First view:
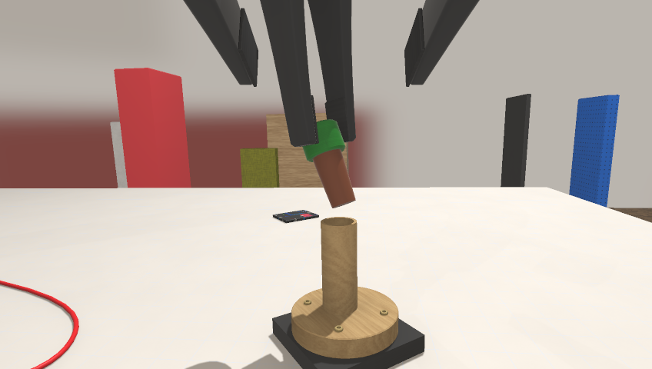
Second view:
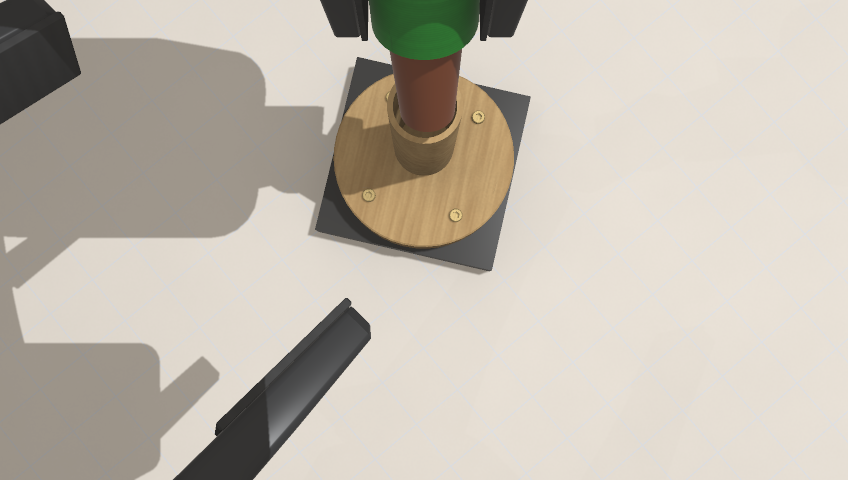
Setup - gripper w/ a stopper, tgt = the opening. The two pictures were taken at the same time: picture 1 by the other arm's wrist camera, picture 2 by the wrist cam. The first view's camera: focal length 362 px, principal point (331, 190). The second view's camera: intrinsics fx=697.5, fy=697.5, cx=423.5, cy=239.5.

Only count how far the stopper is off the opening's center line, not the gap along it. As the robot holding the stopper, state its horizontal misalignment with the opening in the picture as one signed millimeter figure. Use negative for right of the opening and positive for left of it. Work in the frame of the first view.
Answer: -3.0 mm

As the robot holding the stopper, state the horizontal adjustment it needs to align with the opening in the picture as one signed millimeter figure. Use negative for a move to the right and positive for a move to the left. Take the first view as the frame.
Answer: +3.0 mm

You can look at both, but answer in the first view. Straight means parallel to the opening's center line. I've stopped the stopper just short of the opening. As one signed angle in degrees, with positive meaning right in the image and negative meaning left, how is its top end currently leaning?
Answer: -18°

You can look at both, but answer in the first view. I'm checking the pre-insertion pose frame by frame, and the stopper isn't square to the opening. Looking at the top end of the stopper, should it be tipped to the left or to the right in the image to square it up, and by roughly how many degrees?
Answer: To the right, about 18°

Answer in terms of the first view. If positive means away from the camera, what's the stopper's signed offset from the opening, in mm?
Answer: -2.2 mm

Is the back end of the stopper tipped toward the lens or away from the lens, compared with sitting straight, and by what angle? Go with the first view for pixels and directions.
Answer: Away from the lens, 16°

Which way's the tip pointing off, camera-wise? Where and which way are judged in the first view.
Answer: Toward the camera.
